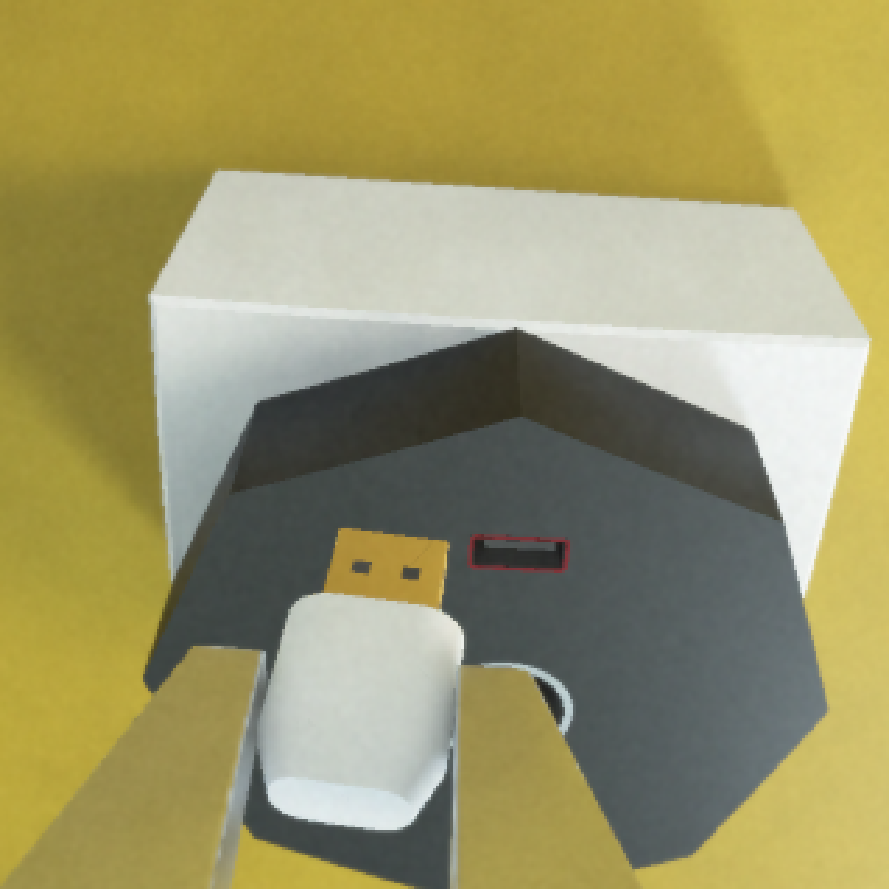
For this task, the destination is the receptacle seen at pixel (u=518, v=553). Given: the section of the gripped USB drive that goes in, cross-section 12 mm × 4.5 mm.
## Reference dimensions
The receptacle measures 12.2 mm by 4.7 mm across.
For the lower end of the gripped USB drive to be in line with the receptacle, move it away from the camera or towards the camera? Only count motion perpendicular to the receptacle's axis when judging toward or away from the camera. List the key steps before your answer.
Tip at (393, 547), receptacle at (518, 553)
Gap along the axis ≈ 21.8 mm
Pushed straight in, it lands at (404, 438)
Its miss has a component of 112.2 px towards the camera
Scale that way ≈ 6.19 px/mm
Offset = 112.2 / 6.19 = 18.1 mm
Answer: away
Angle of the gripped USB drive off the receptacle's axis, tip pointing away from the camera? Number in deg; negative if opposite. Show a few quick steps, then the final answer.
Tip at (393, 547)
30 mm back along its center line: (347, 769)
If it were straight, that would be at (375, 748)
The difference has a component of 24.2 px away from the camera
At about 6.99 px/mm, that's 24.2 / 6.99 = 3.5 mm
Its rear end leans asin(3.5 / 30) = 7° that way, so its tip points towards the camera
Answer: -7
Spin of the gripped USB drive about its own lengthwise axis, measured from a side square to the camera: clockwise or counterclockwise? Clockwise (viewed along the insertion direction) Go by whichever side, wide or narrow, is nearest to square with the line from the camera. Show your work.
Across its tip, its midline runs from (339, 540) to (447, 553)
Square to the camera, that would run from (340, 535) to (447, 558)
So it's rolled about 7° counterclockwise
Answer: counterclockwise
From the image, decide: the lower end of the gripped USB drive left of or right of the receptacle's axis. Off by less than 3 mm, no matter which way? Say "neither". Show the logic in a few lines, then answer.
Tip at (393, 547), receptacle at (518, 553)
Gap along the axis ≈ 21.8 mm
Pushed straight in, it lands at (404, 438)
Its miss has a component of 117.1 px left
Scale that way ≈ 7.77 px/mm
Offset = 117.1 / 7.77 = 15.1 mm
Answer: left
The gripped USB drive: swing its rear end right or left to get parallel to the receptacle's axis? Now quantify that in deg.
5 degrees right
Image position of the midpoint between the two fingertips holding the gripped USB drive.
(360, 677)
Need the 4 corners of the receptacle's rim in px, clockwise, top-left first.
(474, 537), (566, 542), (562, 569), (471, 564)
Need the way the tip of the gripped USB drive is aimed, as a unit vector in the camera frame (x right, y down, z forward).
[0.08, -0.48, 0.87]
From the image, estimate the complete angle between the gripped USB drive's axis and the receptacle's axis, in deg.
8
